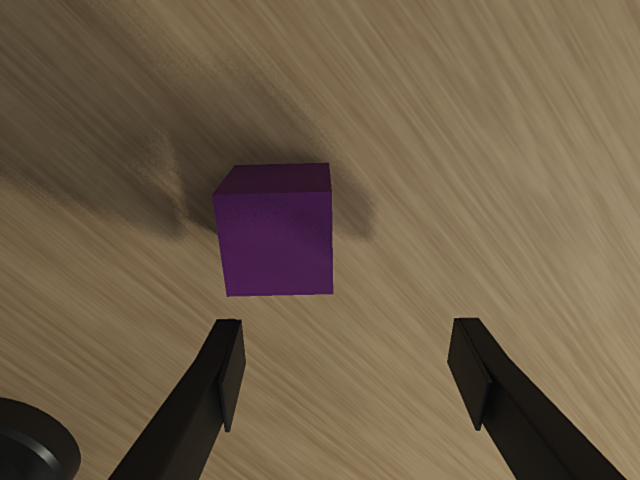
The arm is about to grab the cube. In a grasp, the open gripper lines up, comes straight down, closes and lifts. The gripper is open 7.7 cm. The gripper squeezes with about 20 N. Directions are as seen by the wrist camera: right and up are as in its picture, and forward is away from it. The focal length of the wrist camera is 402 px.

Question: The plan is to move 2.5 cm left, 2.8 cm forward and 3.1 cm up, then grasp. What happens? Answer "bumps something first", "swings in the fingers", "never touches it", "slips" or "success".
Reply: success
